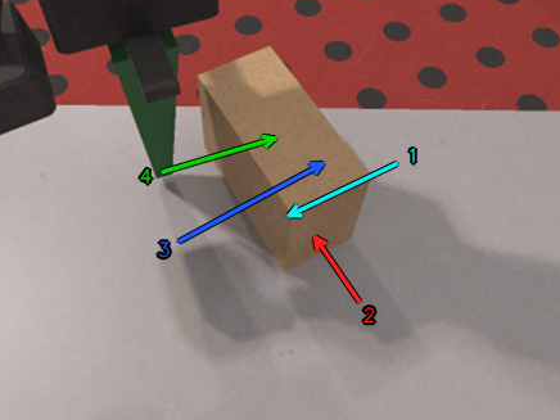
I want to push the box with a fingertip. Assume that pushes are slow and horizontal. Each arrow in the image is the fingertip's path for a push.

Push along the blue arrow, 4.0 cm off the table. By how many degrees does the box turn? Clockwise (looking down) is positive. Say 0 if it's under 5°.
-40

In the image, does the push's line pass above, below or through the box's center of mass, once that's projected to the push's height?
Below it

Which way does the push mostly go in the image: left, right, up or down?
right
